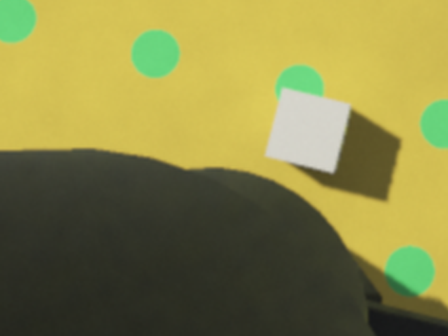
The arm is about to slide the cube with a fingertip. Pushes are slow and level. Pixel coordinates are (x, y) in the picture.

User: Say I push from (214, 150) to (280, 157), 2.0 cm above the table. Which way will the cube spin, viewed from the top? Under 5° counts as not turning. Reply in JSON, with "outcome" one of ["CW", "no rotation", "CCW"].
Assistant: {"outcome": "CCW"}
